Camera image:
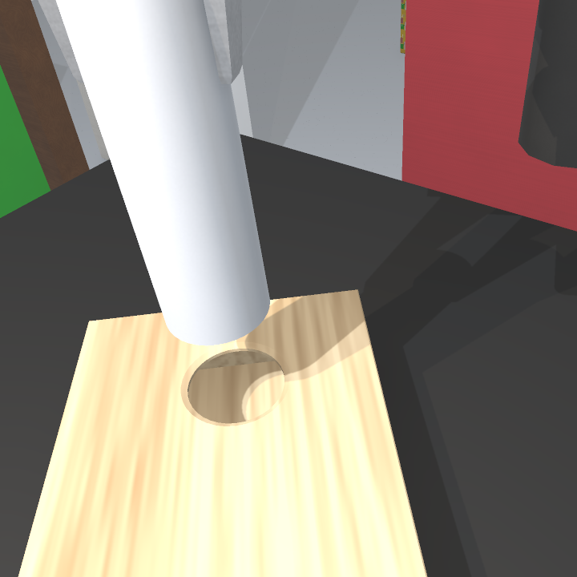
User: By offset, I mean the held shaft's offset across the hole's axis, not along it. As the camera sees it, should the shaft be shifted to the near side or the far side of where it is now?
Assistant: the near side
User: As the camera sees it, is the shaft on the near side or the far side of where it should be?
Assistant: the far side
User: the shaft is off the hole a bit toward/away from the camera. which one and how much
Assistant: away, 1.8 mm
